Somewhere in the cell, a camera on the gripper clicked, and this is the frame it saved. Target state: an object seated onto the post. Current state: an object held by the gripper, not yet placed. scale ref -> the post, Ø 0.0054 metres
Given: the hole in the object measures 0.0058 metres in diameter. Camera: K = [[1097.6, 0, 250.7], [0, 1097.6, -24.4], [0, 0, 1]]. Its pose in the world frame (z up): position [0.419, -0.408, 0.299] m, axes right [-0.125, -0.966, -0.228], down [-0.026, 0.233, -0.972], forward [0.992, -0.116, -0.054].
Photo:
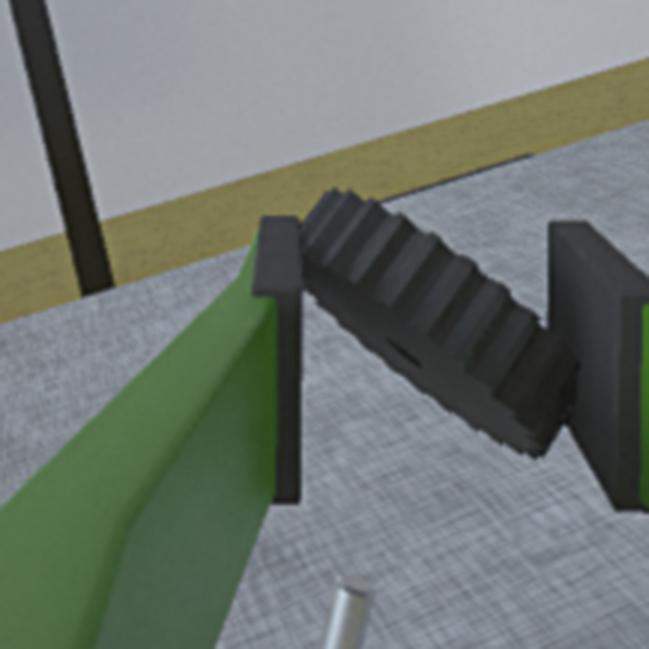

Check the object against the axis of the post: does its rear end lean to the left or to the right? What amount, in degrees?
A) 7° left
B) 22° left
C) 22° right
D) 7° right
C
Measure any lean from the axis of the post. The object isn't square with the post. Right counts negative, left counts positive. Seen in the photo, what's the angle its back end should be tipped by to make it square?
22°
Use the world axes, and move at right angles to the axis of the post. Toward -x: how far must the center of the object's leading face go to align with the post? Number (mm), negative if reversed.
-0.5
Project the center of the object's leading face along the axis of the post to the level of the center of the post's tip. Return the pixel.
[351, 583]
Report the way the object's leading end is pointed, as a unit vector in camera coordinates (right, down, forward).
[-0.62, 0.72, -0.32]
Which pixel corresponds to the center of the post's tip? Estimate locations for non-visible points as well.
[355, 582]
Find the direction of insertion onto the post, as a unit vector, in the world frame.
[-0.10, 0.47, -0.88]
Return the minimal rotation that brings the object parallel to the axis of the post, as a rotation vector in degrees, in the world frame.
[-27, -10, -3]
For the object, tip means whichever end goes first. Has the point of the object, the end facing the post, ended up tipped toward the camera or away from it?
Toward the camera
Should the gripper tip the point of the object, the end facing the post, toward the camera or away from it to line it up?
Away from it
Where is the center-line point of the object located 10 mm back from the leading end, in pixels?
[447, 291]
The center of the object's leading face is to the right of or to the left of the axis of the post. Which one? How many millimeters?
left, 0.5 mm
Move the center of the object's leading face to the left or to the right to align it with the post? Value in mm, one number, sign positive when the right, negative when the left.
0.5
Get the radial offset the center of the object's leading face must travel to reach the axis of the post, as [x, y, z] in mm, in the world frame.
[0.5, -0.6, -0.4]
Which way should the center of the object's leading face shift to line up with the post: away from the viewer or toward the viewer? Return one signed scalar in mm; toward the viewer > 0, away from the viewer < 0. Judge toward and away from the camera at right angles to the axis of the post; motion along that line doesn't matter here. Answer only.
-0.7
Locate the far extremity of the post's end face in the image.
[357, 576]
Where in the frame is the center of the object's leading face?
[404, 353]
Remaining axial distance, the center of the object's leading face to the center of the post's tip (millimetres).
29.4 mm
